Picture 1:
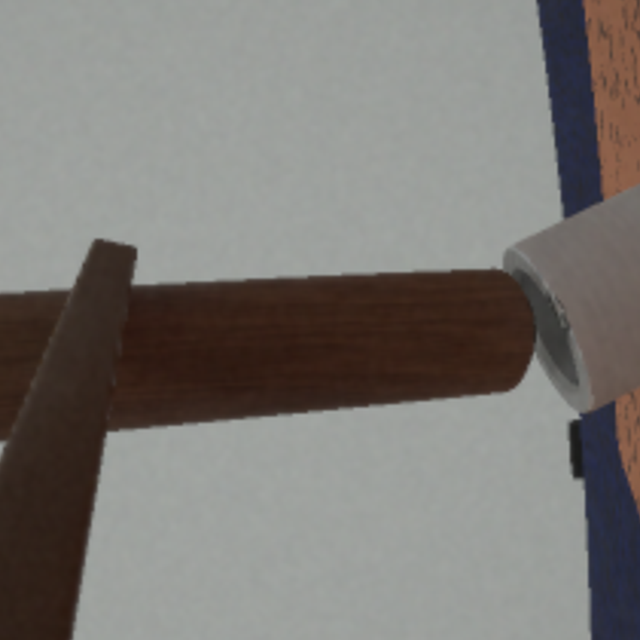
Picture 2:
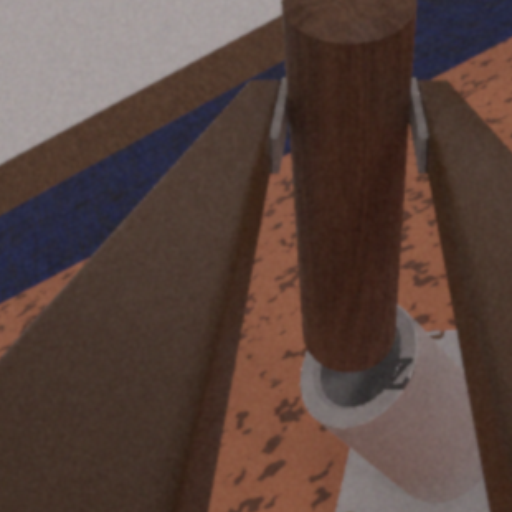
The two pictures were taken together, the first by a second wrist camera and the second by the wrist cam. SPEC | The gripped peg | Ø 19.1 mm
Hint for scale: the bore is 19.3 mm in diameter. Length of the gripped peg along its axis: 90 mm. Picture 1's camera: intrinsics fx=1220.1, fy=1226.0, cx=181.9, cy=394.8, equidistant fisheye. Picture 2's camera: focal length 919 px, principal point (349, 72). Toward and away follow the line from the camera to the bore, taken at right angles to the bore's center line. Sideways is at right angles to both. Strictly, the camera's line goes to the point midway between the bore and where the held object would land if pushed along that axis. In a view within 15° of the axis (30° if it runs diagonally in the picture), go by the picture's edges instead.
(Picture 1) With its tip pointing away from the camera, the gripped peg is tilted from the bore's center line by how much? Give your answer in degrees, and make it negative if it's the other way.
+26.2
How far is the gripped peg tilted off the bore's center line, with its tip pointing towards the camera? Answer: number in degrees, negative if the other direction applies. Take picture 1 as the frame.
-26.2
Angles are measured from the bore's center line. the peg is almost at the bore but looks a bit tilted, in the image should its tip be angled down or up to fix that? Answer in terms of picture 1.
its tip should be angled up.
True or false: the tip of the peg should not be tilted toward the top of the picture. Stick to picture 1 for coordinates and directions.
False
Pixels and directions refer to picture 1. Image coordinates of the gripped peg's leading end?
(506, 330)
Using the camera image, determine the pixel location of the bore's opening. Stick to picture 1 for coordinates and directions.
(544, 331)
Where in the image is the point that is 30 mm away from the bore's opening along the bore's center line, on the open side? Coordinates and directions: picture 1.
(372, 415)
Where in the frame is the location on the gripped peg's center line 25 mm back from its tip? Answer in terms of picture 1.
(367, 339)
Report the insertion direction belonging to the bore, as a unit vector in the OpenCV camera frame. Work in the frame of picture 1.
[0.90, -0.43, -0.06]
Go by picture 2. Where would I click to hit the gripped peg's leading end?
(349, 335)
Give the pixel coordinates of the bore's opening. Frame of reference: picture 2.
(356, 360)
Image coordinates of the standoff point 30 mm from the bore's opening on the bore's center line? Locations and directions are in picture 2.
(276, 285)
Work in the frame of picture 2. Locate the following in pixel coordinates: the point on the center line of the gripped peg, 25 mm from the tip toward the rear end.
(349, 263)
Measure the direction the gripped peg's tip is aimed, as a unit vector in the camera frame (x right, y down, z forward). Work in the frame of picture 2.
[0.00, 0.73, 0.68]
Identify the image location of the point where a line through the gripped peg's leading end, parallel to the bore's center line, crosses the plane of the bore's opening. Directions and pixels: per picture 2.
(362, 347)
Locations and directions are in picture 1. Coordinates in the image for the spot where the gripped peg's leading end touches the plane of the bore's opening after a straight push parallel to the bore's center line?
(536, 315)
